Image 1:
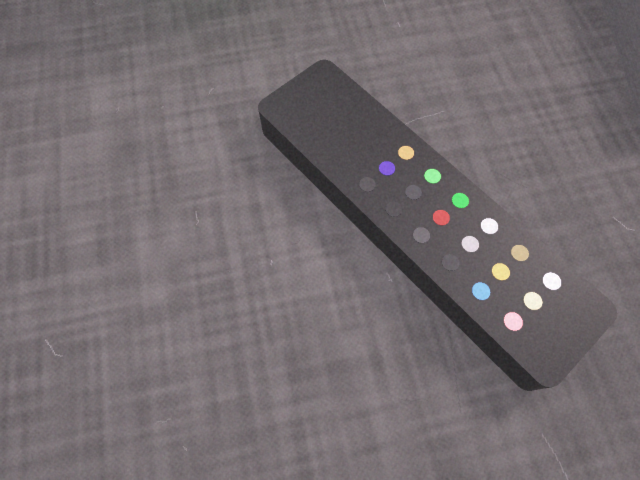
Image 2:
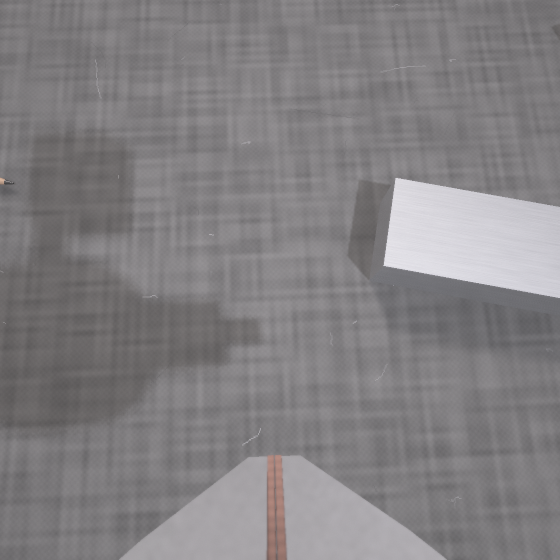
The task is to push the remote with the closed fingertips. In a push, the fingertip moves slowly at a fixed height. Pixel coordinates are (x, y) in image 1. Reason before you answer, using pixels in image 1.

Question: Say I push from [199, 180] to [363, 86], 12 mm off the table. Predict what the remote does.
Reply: Center of mass: [416, 208]
Looking along the push, its line passes 66 mm left of the center of mass.
Pushing on the left turns it clockwise.
Answer: It slides, and turns clockwise by about 30° (seen from above).
